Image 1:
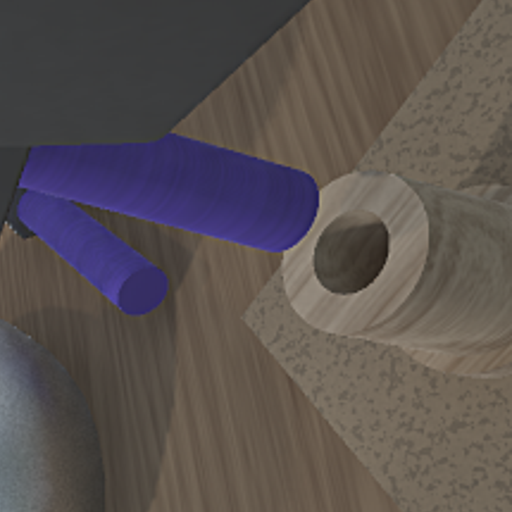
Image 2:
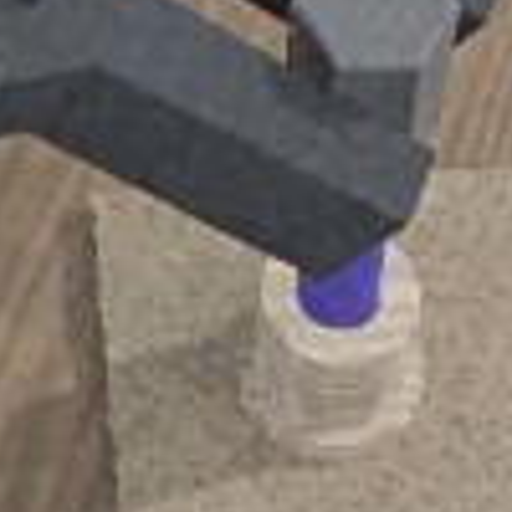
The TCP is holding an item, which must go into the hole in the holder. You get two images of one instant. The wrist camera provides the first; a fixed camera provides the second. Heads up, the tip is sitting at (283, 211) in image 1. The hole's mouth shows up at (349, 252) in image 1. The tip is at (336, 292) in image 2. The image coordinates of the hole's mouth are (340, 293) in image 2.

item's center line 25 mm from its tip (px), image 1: (96, 159)
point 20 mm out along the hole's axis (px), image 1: (207, 219)
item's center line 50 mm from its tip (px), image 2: (363, 89)
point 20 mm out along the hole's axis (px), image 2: (352, 213)
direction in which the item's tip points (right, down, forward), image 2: [0.06, 0.54, 0.84]
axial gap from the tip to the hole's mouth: 8.0 mm
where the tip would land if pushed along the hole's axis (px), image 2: (332, 322)
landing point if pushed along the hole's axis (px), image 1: (338, 224)
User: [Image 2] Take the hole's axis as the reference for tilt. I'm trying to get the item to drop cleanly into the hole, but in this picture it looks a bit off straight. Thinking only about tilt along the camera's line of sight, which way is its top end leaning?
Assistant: Toward the camera
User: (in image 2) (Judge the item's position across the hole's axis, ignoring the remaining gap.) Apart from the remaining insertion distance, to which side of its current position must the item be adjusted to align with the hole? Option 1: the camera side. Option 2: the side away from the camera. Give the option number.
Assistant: 2
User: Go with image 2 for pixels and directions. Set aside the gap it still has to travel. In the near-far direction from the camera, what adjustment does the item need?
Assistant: Move it farther from the camera.
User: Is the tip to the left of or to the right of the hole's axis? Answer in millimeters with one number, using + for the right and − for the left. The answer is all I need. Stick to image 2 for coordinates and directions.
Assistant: -0.4
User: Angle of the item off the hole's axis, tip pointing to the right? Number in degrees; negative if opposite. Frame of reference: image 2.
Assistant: 0
